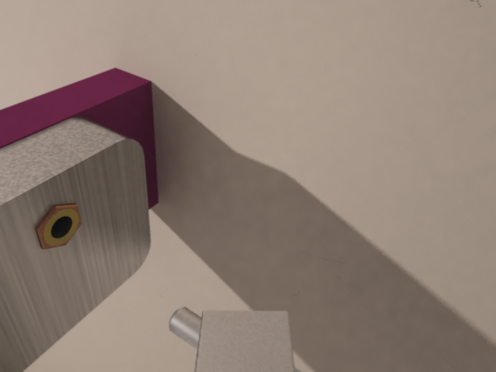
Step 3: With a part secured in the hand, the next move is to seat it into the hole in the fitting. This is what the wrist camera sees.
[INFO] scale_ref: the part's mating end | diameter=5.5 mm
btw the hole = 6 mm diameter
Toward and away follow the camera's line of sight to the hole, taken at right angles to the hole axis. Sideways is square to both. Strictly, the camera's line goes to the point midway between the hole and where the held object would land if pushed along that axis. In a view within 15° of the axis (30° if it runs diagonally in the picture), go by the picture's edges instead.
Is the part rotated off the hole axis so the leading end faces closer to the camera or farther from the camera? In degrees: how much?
Farther, 0.7°
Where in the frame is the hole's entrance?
(61, 227)
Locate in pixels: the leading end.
(175, 317)
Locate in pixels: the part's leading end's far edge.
(178, 318)
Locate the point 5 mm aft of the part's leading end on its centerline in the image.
(194, 329)
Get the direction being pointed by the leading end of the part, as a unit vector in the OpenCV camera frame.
[-0.83, -0.39, 0.39]
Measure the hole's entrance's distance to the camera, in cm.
10.8 cm
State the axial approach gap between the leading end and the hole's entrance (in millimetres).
37.1 mm
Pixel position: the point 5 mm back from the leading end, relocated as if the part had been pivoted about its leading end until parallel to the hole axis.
(194, 329)
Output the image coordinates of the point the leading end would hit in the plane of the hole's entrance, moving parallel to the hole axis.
(54, 239)
